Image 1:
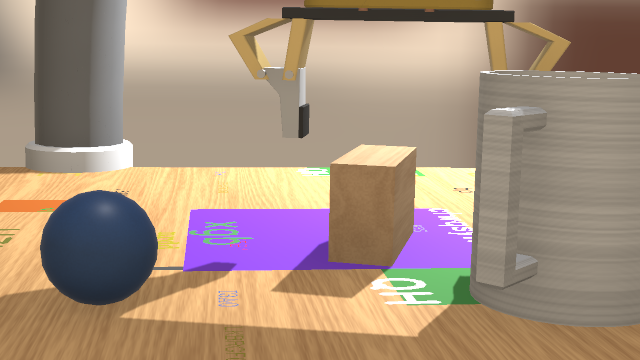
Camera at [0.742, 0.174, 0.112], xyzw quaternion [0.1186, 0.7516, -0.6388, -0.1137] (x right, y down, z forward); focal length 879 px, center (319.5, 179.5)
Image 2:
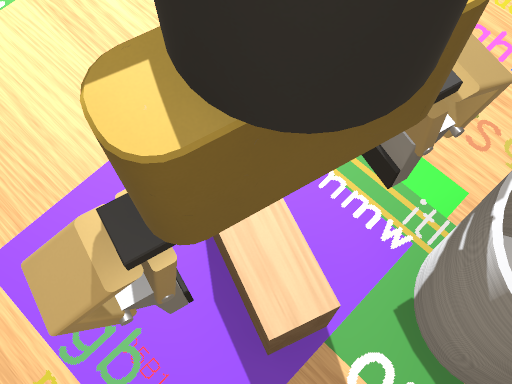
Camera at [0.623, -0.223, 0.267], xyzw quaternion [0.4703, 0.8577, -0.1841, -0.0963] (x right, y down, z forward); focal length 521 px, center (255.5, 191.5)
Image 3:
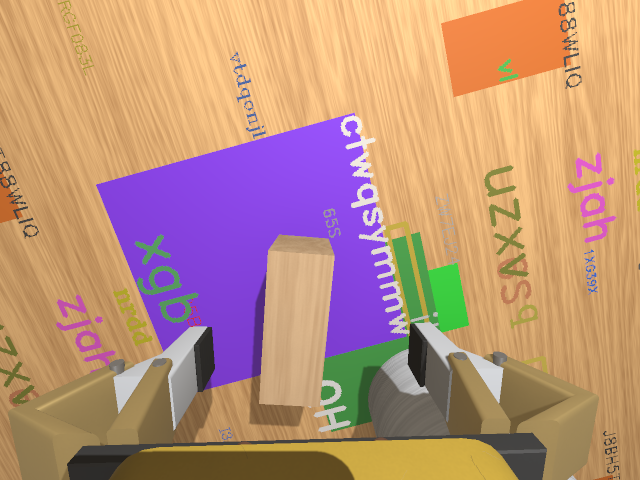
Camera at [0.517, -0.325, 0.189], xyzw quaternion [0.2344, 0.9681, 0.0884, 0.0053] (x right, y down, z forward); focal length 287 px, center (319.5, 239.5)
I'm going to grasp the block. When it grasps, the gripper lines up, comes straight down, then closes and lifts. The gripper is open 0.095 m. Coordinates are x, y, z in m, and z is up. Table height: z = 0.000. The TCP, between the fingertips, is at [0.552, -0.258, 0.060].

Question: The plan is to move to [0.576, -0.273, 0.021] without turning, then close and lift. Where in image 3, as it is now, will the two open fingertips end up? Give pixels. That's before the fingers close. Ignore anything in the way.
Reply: [187, 310] and [342, 308]

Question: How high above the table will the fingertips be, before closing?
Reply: 0.021 m

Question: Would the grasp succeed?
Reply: Yes.

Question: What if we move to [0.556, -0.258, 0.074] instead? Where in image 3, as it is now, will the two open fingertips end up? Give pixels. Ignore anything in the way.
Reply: [194, 370] and [410, 365]

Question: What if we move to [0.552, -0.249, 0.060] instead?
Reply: [223, 362] and [415, 358]

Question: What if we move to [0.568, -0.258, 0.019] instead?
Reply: [212, 324] and [363, 321]

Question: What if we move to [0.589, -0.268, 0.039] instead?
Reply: [158, 342] and [329, 339]
